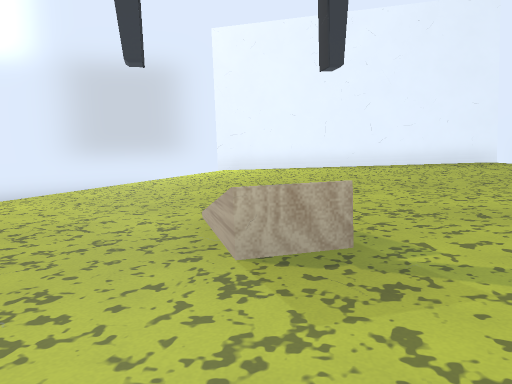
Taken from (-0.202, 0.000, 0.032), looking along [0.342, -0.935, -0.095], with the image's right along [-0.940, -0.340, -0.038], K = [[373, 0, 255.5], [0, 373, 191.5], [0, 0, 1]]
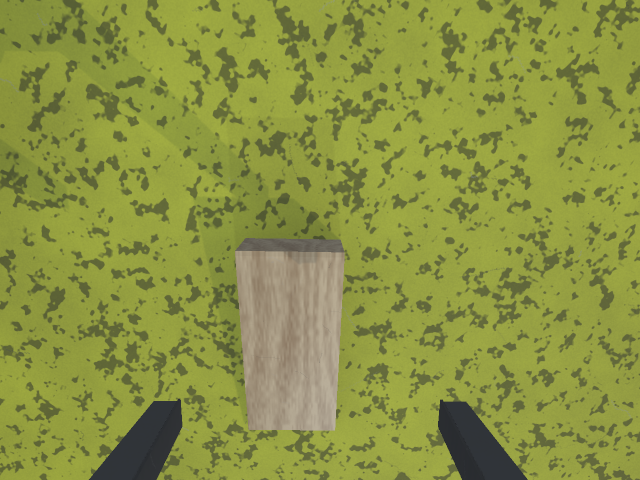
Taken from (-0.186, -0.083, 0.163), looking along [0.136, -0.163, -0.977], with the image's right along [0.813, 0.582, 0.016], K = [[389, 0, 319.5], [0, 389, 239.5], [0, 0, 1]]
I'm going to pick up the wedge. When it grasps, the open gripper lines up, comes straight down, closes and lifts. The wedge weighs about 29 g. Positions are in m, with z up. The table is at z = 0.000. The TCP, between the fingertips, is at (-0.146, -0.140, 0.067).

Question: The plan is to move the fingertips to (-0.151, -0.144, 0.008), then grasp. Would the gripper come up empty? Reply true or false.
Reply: false

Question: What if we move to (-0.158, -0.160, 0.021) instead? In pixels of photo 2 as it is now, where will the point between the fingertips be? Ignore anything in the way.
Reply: (256, 357)

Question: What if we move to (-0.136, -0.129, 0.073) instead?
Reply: (365, 412)

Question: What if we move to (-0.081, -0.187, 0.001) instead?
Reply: (364, 460)

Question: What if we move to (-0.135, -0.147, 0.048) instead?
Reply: (326, 406)

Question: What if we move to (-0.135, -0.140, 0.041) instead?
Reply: (335, 379)
